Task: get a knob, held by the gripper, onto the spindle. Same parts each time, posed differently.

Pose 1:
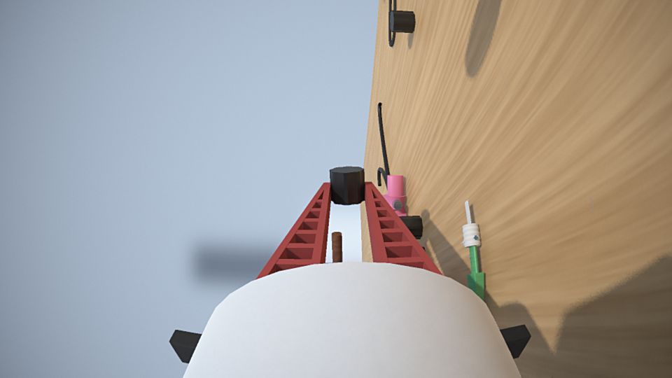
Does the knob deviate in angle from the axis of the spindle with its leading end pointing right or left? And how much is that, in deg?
Right, 1°
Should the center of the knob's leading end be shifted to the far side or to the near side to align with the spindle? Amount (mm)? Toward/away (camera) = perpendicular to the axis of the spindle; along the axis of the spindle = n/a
Near side, 1.3 mm
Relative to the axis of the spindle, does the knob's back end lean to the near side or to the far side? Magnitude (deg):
Far side, 1°
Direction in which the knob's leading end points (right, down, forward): [0.05, 0.96, 0.26]
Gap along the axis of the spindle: 22.1 mm

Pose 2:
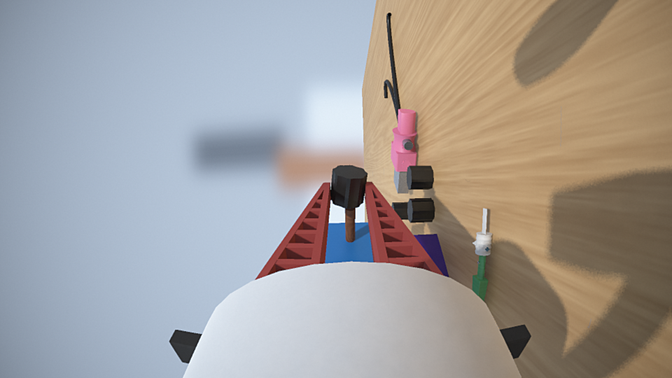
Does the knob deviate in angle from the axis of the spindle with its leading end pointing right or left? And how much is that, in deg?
Left, 7°
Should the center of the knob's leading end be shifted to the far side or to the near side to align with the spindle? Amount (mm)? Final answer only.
0.0 mm
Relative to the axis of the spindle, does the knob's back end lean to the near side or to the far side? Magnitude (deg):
Far side, 13°
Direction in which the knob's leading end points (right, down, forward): [-0.09, 0.89, 0.45]
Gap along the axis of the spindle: 6.0 mm

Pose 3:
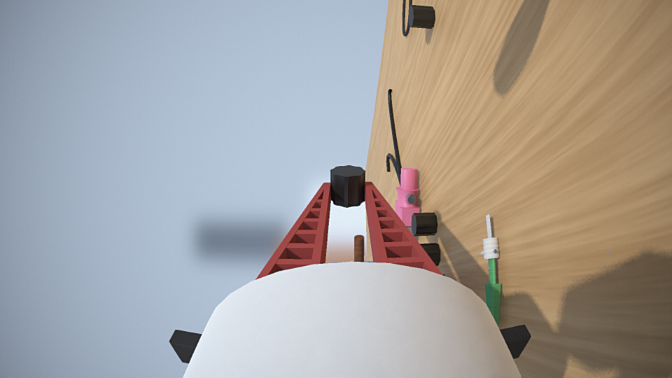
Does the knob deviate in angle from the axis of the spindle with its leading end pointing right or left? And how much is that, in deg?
Left, 1°
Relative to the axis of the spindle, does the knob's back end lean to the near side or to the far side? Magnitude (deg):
Near side, 2°
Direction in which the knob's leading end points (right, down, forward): [0.01, 0.92, 0.39]
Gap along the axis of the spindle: 26.9 mm

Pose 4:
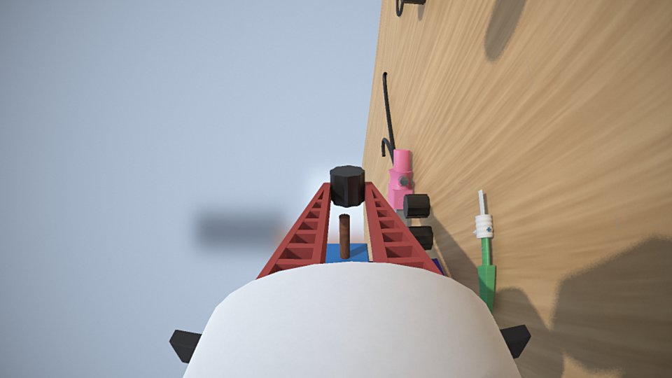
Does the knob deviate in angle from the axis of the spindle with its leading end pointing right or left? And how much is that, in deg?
0°
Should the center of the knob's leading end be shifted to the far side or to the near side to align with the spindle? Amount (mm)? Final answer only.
Near side, 3.9 mm
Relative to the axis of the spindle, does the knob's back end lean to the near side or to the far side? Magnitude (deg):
0°
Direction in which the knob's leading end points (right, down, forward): [0.03, 0.92, 0.39]
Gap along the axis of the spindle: 9.1 mm

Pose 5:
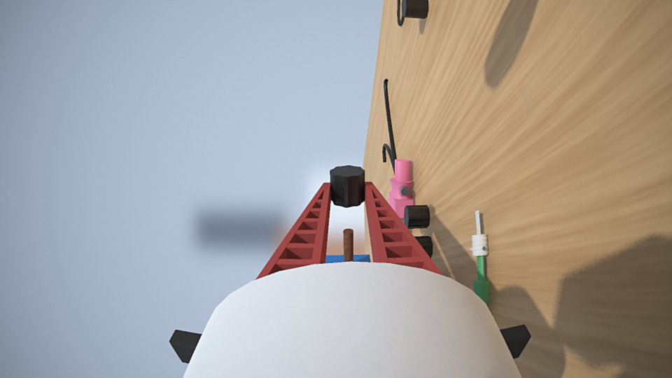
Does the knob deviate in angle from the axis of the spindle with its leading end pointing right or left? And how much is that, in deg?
0°
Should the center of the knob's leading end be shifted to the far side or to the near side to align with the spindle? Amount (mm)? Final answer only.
0.0 mm
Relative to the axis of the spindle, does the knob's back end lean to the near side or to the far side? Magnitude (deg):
0°
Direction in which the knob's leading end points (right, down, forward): [0.03, 0.92, 0.39]
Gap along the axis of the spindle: 22.5 mm

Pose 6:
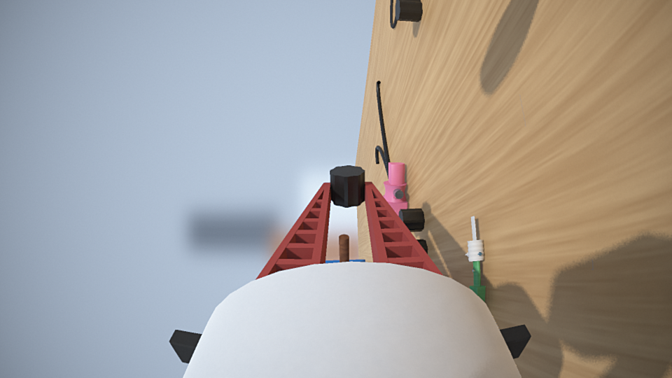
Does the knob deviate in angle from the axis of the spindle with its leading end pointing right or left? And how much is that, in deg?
0°
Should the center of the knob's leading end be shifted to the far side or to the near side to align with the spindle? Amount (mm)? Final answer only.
Near side, 1.8 mm
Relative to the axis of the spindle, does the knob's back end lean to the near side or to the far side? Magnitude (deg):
0°
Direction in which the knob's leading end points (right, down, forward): [0.03, 0.92, 0.39]
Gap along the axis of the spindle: 25.9 mm

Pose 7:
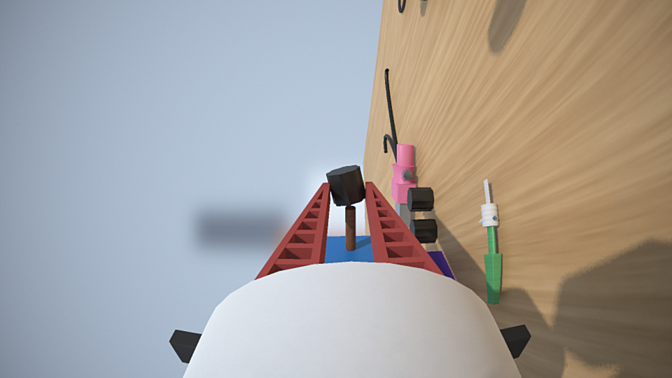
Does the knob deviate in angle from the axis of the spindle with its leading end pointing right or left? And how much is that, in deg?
Right, 13°
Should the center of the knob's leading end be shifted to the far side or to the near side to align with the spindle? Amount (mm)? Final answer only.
Far side, 0.1 mm
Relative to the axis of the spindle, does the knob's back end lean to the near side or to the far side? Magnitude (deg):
Far side, 7°
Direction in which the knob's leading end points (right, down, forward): [0.25, 0.94, 0.26]
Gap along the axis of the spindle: 5.3 mm

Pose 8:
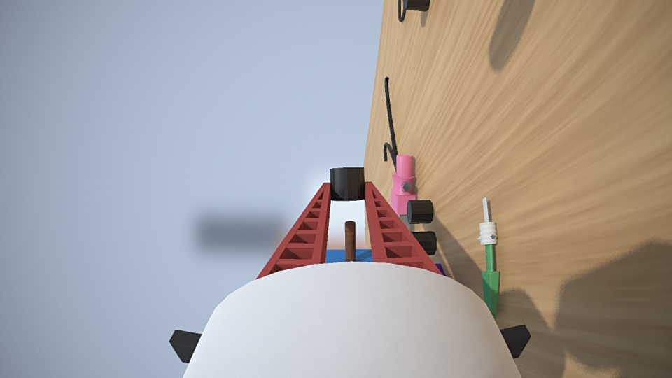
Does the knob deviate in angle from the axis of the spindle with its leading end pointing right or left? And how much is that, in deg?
Right, 1°
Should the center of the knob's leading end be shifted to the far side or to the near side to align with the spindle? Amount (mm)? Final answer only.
Near side, 1.6 mm
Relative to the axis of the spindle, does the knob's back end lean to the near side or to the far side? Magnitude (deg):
Far side, 20°
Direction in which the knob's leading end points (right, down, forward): [0.03, 1.00, 0.03]
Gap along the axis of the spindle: 15.4 mm
